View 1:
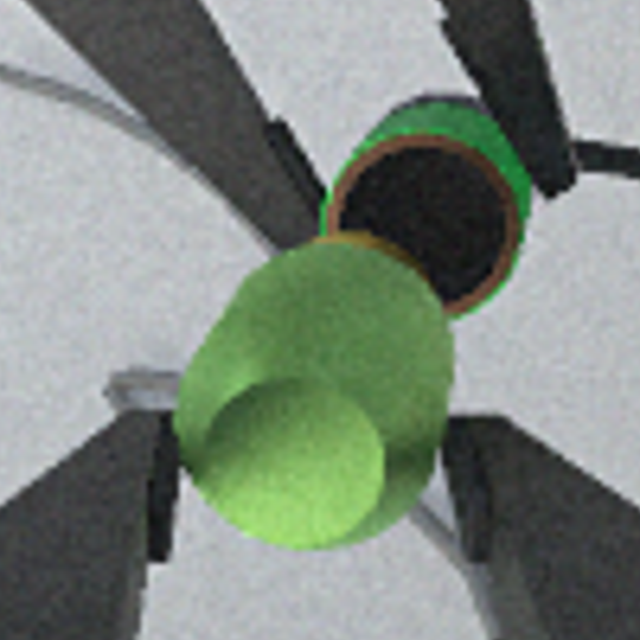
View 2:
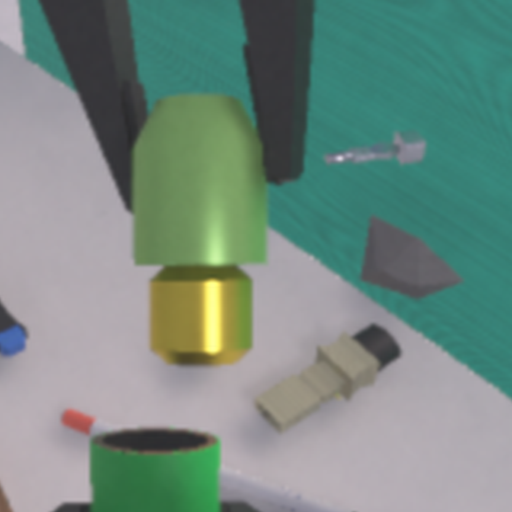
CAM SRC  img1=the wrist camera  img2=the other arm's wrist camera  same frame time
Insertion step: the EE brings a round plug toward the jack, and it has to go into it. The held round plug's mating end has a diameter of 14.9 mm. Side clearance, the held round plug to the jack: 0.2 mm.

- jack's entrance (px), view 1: (422, 227)
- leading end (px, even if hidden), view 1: (354, 309)
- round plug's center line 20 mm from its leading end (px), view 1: (325, 382)
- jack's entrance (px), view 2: (155, 440)
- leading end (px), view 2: (201, 362)
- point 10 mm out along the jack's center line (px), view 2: (155, 371)
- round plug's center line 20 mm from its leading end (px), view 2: (200, 223)
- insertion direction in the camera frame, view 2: [0.00, 1.00, -0.04]
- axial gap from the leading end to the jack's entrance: 1.1 cm
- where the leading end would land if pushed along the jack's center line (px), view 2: (200, 437)
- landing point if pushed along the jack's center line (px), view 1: (371, 279)

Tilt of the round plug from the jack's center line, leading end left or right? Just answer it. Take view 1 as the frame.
left

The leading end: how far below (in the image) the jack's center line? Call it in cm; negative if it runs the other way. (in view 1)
0.5

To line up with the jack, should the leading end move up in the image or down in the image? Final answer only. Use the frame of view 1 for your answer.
up

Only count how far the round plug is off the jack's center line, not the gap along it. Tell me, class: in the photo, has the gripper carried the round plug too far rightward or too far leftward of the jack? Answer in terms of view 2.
It has carried it too far rightward.

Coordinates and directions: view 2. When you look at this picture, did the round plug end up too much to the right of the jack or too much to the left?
right

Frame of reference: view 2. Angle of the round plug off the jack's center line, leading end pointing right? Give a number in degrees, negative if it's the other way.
0.5
